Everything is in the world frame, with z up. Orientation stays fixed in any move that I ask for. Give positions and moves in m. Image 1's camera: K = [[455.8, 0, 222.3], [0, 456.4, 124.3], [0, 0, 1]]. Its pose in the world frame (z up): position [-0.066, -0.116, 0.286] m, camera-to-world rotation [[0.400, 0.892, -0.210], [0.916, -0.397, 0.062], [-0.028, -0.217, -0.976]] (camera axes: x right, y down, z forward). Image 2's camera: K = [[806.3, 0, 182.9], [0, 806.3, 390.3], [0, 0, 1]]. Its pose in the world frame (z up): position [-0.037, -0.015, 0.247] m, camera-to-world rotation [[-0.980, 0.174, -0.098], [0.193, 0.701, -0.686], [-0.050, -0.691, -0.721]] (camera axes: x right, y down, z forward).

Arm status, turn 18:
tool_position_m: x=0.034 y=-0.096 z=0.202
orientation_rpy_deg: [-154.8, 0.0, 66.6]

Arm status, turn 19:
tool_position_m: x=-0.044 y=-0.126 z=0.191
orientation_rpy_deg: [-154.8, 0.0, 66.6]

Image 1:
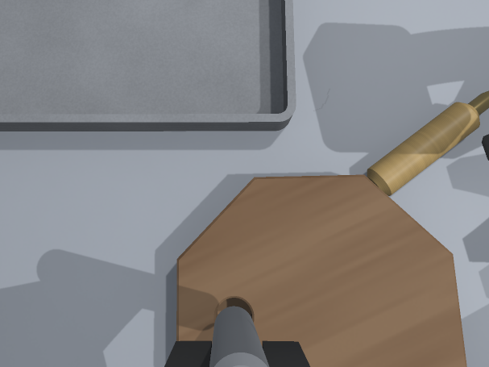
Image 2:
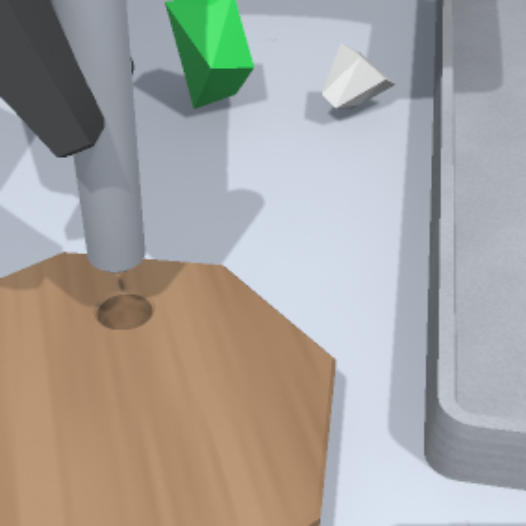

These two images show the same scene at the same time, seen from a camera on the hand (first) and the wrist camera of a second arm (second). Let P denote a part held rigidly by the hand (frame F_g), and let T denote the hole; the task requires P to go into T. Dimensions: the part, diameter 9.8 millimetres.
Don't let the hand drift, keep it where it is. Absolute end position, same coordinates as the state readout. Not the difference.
x=-0.044 y=-0.126 z=0.191

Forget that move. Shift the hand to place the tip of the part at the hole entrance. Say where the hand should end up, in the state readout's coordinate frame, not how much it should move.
x=-0.044 y=-0.126 z=0.180

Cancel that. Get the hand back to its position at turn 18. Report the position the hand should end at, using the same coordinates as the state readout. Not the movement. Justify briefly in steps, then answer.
Now at x=-0.044 y=-0.126 z=0.191
Move by x=0.078 y=0.030 z=0.011
x: -0.044 + 0.078 = 0.034
y: -0.126 + 0.030 = -0.096
z: 0.191 + 0.011 = 0.202
Answer: x=0.034 y=-0.096 z=0.202
